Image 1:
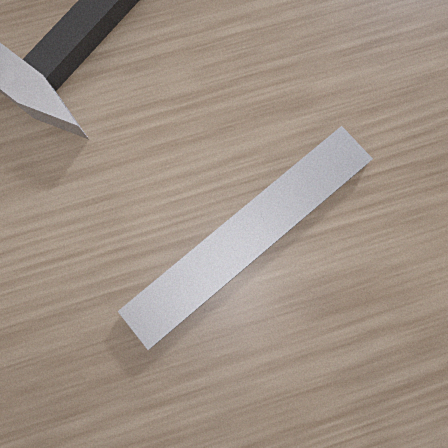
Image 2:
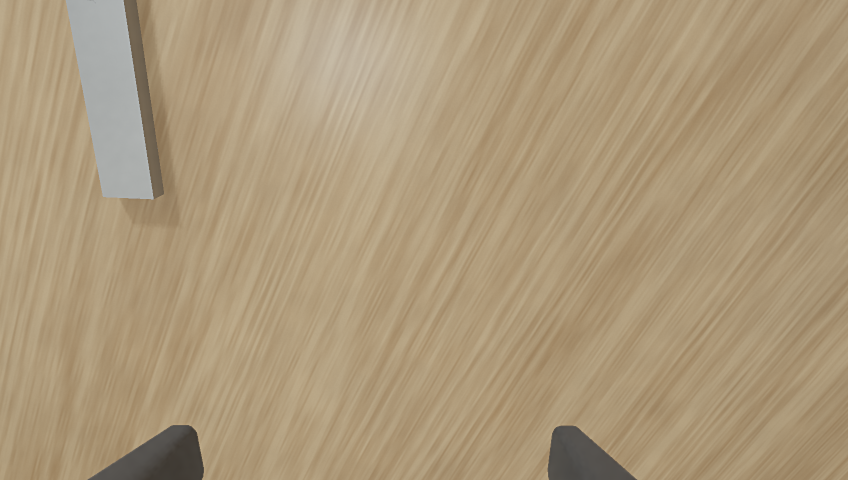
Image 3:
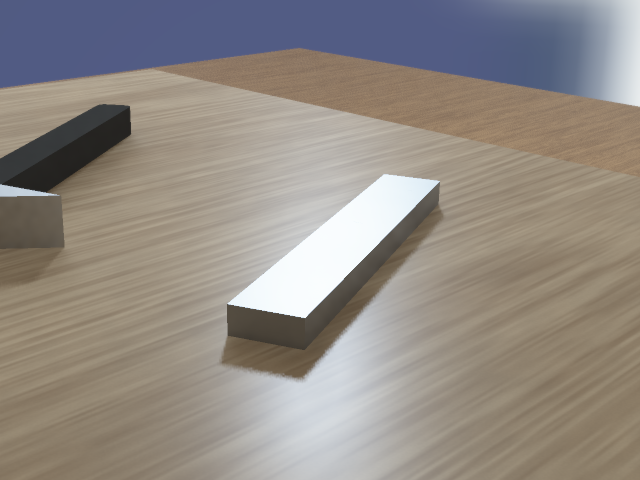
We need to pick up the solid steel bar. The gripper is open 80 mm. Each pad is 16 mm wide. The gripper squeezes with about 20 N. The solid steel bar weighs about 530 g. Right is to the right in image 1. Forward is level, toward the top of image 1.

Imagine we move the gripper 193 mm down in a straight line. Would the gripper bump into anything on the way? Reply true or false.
false
